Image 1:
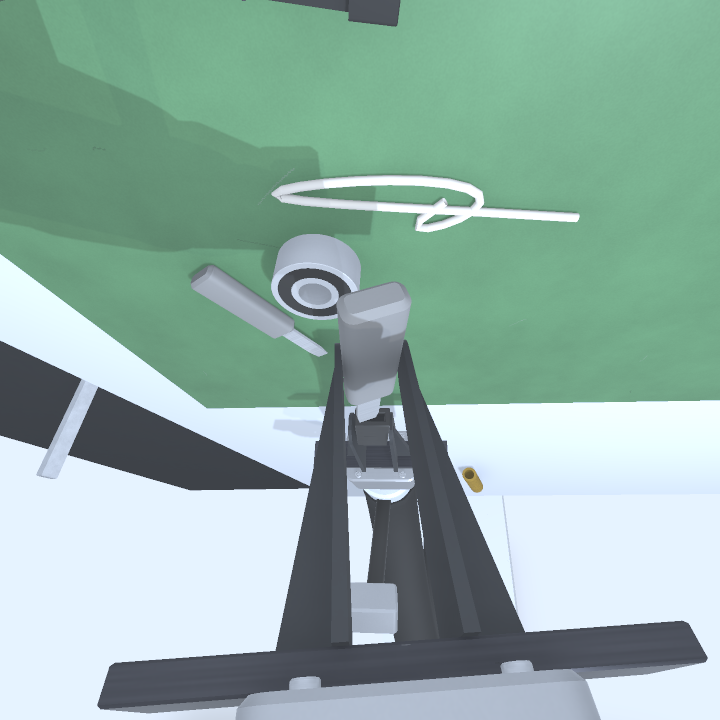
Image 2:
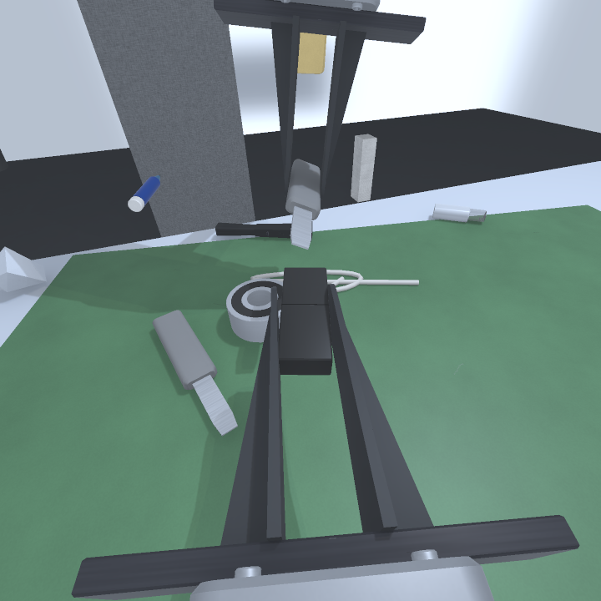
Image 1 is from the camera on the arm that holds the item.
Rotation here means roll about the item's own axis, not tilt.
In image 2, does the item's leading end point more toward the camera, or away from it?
toward
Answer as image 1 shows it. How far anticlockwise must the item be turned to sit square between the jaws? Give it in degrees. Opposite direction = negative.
-16
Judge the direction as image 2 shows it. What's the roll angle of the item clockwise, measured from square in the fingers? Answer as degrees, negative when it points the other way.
16
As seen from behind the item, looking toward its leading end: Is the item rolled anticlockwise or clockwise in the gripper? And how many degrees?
anticlockwise, 16°
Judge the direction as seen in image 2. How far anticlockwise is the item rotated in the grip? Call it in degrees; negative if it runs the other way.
-16
